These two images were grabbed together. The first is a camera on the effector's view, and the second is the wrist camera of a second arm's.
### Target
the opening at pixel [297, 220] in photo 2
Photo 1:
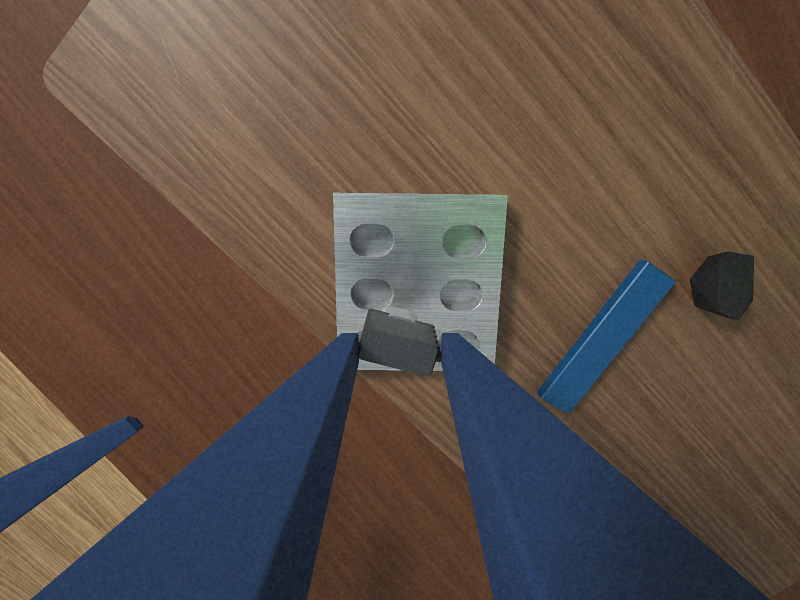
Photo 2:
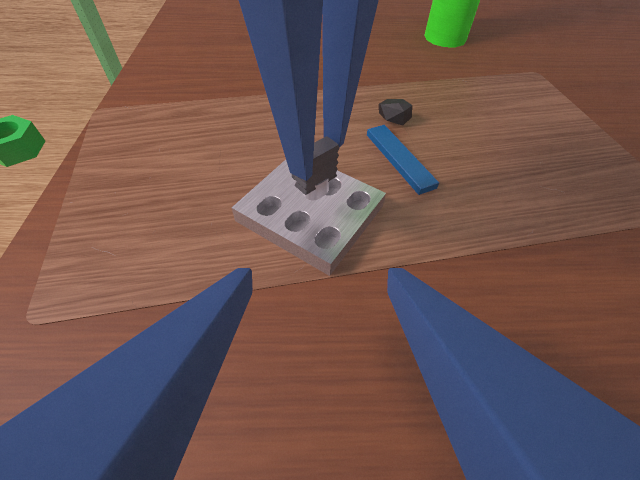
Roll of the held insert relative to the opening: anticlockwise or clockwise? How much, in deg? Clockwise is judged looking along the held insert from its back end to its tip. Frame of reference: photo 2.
clockwise, 15°
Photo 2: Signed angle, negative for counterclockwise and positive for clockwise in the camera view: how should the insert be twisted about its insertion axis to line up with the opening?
-15°
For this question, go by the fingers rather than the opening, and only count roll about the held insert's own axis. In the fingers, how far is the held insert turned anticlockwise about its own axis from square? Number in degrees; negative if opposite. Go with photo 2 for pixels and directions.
-16
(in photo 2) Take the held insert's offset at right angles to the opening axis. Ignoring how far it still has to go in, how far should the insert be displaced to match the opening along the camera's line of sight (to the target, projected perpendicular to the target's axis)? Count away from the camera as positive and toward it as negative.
-6 mm
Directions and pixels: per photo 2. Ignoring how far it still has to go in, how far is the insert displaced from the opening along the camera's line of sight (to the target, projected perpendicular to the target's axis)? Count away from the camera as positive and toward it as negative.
+6 mm
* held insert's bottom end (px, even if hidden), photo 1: (398, 322)
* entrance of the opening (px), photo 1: (371, 294)
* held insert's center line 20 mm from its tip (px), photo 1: (398, 338)
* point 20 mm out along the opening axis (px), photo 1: (368, 305)
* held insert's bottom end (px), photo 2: (315, 192)
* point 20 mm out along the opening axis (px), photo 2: (296, 201)
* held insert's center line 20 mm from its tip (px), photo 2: (316, 169)
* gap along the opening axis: 22 mm
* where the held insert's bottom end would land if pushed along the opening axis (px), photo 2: (315, 213)
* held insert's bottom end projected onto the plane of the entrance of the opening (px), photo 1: (398, 308)
